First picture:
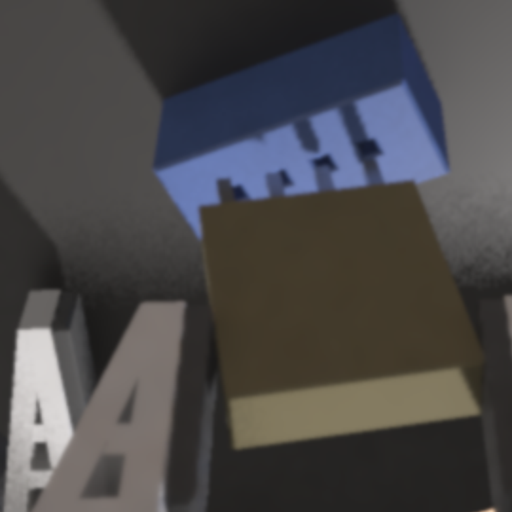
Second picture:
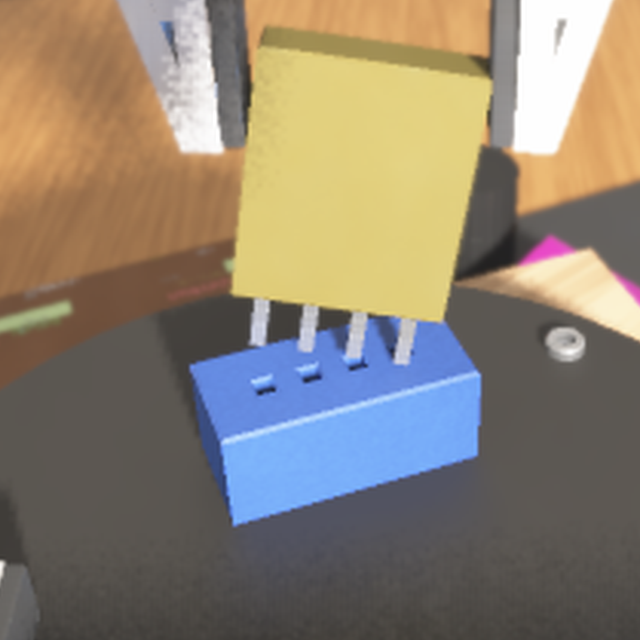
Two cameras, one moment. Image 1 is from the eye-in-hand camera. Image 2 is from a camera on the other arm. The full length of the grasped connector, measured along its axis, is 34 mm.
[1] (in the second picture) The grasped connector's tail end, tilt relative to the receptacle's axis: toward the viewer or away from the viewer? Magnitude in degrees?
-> 4° away

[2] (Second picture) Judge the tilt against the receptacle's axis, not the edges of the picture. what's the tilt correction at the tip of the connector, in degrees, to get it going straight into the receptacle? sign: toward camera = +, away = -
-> -4°

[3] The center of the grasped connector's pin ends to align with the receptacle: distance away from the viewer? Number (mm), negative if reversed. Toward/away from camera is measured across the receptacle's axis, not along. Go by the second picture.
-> -0.9

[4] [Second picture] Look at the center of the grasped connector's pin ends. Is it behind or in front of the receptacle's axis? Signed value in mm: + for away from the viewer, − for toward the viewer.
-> +0.9

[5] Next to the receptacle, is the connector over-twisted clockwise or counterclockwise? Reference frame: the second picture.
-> clockwise

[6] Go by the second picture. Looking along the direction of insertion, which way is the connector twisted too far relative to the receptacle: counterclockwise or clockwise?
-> clockwise

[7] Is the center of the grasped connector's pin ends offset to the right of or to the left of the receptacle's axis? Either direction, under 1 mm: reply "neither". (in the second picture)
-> neither

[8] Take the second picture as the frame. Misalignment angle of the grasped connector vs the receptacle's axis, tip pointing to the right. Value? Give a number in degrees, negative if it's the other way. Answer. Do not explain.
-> -10

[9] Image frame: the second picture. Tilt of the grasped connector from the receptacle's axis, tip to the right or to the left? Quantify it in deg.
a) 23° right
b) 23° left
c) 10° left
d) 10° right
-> c
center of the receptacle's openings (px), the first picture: [301, 172]
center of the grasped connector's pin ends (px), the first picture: [297, 175]
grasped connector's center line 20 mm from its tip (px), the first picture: [329, 298]
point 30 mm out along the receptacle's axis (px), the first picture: [297, 391]
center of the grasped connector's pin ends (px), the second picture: [329, 350]
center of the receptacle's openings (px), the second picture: [333, 367]
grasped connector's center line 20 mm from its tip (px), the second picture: [355, 184]
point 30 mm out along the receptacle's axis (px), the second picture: [319, 119]
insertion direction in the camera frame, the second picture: [0.03, 0.74, 0.67]
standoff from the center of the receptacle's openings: 1.6 mm
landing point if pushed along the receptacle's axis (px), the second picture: [330, 361]
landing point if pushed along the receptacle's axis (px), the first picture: [297, 165]
